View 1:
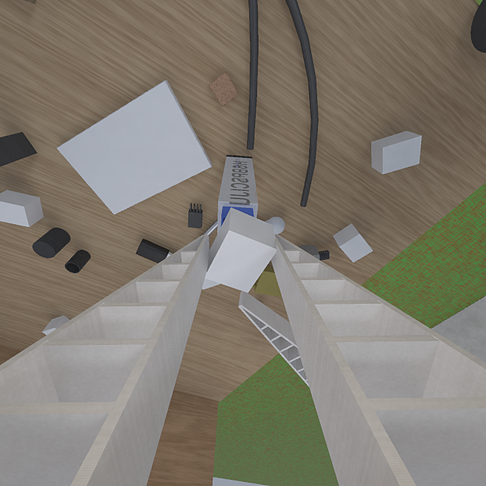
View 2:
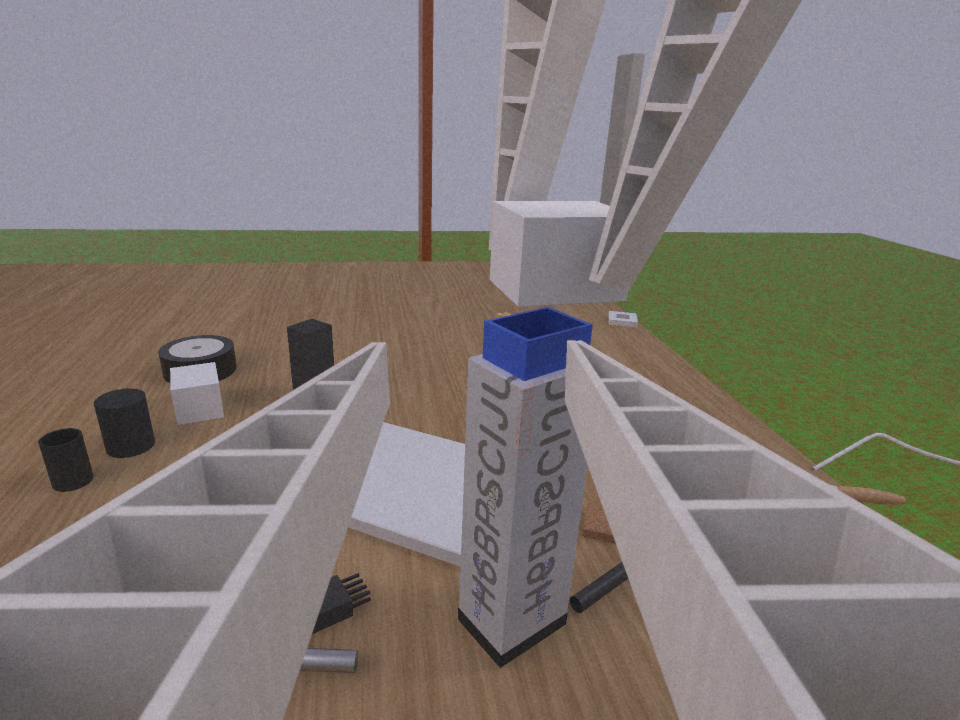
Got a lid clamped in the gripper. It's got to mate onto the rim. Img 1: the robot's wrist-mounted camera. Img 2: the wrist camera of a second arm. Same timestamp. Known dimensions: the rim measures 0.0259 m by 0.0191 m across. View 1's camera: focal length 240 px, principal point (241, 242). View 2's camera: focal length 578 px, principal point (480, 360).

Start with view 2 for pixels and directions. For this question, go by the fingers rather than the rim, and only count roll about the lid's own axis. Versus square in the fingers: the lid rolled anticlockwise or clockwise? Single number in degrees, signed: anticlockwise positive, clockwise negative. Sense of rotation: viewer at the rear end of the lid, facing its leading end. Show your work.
Across its leading end, its midline runs from (502, 293) to (605, 288)
Square in the fingers, that would run from (516, 300) to (589, 282)
So it's rolled about 26° clockwise
Final answer: -26
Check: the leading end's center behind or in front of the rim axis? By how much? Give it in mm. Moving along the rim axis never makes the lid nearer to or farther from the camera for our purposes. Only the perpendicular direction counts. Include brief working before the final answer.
View 2: leading end at (555, 290), rim at (538, 322)
View 1: leading end at (239, 238), rim at (236, 234)
Let g be the gap along the axis, d the offset away from view 2's camera, and s the offset to the right in view 2
s ≈ 4.0 mm
In view 2 it looks 9.6 mm out along the axis: 0.94 g + 0.34 d = 9.6
In view 1 it looks 2.1 mm out along the axis: 0.54 g - 0.62 d - 0.57 s = 2.1
Solving: g = 9.7 mm, d = 1.4 mm
Final answer: 1.4 mm behind
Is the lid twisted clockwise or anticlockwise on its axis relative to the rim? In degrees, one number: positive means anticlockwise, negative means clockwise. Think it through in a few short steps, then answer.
Across its leading end, its midline runs from (502, 293) to (605, 288)
Matched to the rim, that would run from (513, 299) to (593, 283)
So it's rolled about 21° clockwise
Final answer: -21
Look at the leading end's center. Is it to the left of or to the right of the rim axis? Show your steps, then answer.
Leading end at (555, 290), rim at (538, 322)
Gap along the axis ≈ 9.7 mm
Pushed straight on, it lands at (552, 322)
Its miss has a component of 13.5 px to the right
Scale that way ≈ 3.4 px/mm
Offset = 13.5 / 3.4 = 4.0 mm
Final answer: Right
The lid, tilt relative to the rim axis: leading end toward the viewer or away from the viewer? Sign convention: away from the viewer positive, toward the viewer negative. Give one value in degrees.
0
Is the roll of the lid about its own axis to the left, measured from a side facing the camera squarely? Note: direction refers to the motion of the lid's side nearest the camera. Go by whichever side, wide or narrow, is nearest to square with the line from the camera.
No
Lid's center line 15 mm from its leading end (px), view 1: (239, 254)
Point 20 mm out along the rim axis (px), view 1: (235, 254)
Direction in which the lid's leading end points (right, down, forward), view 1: [0.00, -0.56, 0.83]
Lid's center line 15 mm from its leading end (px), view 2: (560, 238)
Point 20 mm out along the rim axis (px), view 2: (544, 255)
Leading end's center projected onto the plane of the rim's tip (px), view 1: (239, 229)
